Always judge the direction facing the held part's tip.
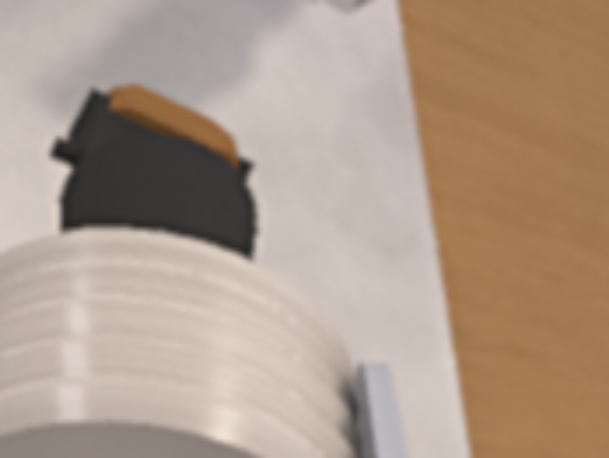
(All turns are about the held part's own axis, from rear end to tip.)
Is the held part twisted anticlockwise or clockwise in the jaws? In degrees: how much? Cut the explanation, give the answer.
anticlockwise, 29°

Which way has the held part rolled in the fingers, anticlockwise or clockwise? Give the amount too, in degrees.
anticlockwise, 29°
